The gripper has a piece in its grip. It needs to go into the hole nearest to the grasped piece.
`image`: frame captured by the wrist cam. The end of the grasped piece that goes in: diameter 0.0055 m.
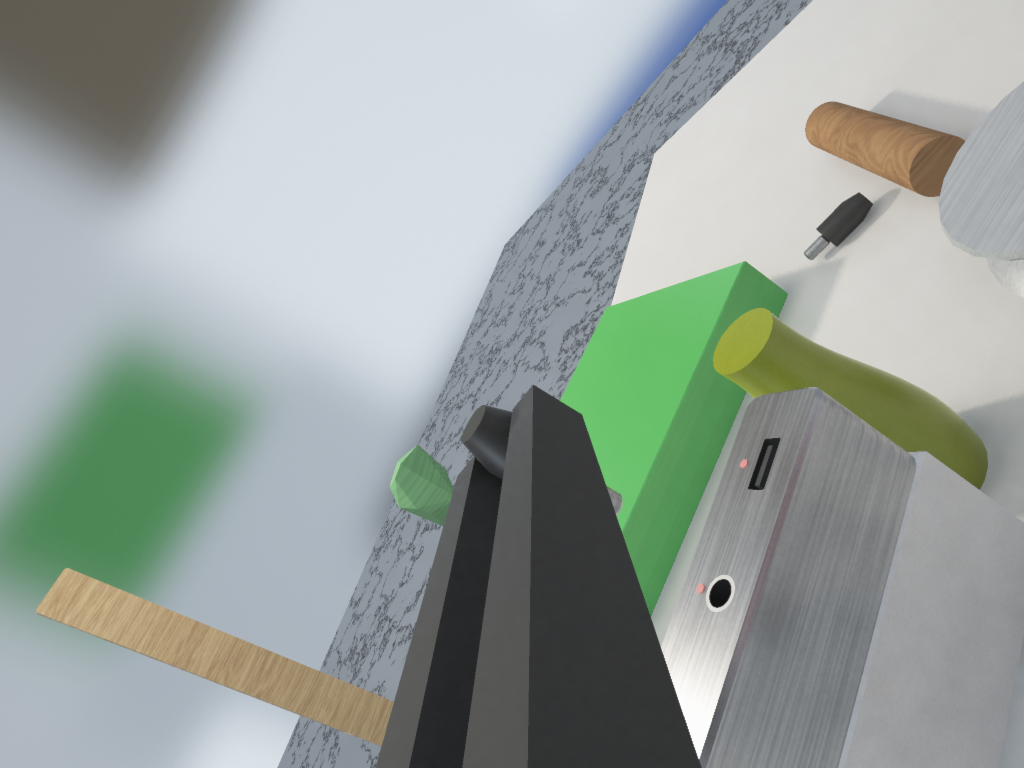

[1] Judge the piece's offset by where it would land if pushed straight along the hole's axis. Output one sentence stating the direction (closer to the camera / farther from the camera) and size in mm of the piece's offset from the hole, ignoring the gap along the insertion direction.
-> The piece is 1.4 mm farther from the camera.
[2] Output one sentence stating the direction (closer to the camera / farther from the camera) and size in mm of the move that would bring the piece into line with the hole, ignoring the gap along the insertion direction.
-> Move it 1.4 mm closer to the camera.
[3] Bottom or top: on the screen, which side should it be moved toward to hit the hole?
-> bottom
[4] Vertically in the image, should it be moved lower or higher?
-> Lower
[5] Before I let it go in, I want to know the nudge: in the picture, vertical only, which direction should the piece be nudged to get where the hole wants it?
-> Down
